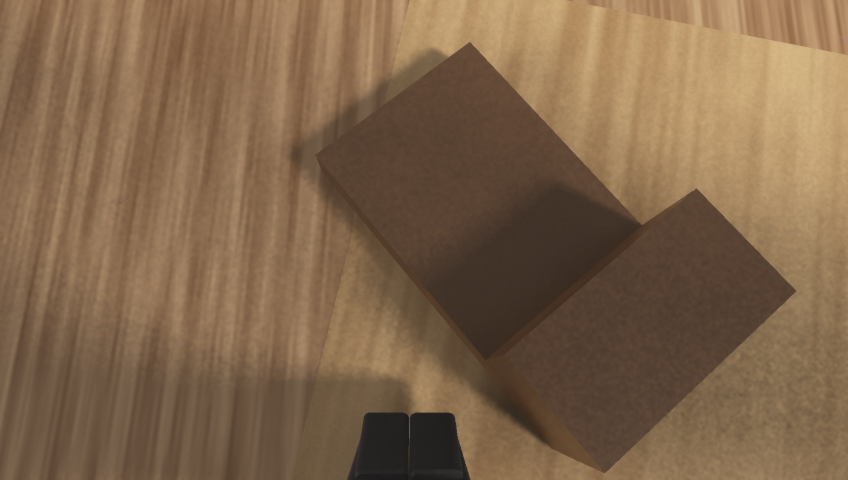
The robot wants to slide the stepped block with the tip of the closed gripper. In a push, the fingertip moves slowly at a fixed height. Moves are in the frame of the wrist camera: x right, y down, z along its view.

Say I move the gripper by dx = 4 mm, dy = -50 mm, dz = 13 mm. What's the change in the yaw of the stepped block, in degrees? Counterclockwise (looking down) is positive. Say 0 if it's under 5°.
-25
